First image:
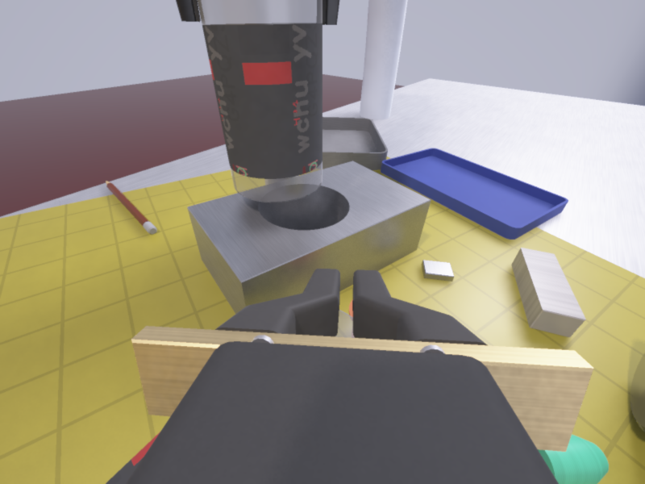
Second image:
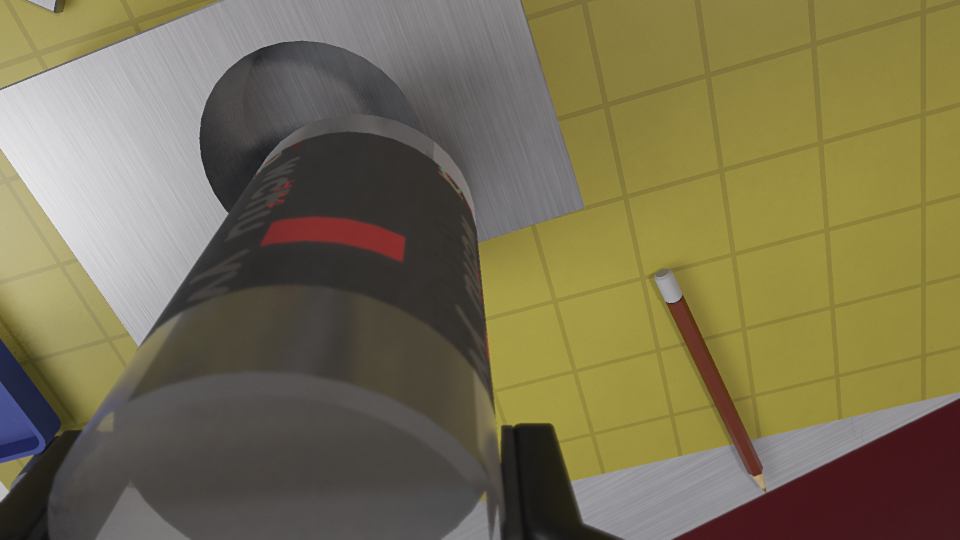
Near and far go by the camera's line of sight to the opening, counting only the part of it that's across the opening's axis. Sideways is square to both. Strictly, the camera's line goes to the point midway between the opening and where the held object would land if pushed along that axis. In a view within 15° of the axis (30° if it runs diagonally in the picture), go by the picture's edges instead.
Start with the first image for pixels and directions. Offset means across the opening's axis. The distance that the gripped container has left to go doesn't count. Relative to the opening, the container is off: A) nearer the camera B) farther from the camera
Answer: B
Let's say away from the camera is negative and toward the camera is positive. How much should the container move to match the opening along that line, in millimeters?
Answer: +12.3 mm
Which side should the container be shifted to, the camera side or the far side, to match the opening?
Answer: The camera side, 12.3 mm.
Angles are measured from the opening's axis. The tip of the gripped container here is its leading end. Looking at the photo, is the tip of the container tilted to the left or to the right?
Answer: To the right.
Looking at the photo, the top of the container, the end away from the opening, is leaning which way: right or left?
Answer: left
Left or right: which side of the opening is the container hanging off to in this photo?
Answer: left
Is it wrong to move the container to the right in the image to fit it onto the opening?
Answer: No
